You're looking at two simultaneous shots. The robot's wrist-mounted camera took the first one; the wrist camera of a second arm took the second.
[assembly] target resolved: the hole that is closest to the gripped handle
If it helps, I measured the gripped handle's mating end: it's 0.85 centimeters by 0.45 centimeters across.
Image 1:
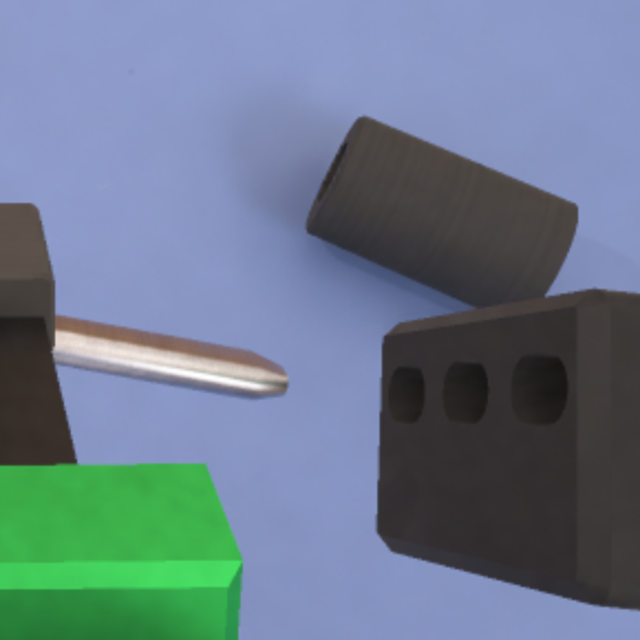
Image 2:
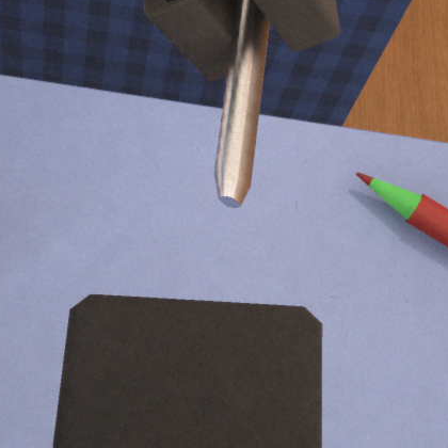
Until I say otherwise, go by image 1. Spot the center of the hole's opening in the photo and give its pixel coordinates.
[464, 392]
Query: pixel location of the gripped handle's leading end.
[281, 380]
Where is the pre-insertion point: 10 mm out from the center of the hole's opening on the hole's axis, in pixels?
[385, 383]
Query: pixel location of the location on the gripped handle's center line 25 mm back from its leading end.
[83, 344]
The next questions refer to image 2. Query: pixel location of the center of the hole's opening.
[230, 344]
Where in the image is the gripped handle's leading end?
[229, 202]
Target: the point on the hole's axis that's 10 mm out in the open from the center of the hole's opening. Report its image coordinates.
[233, 283]
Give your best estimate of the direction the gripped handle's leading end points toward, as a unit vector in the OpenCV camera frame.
[-0.11, 0.91, -0.39]
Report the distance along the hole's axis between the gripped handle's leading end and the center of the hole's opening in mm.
23.6 mm
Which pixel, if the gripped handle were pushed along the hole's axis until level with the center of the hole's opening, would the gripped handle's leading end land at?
[222, 342]
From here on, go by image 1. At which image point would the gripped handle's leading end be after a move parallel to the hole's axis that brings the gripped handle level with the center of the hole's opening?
[469, 402]
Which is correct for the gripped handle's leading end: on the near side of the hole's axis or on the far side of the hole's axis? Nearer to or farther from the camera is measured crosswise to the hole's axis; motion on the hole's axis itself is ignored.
Near side
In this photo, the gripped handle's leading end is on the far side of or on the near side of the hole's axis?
Near side
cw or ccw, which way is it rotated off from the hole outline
cw
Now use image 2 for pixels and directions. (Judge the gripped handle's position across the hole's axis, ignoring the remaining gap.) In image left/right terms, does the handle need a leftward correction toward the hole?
No
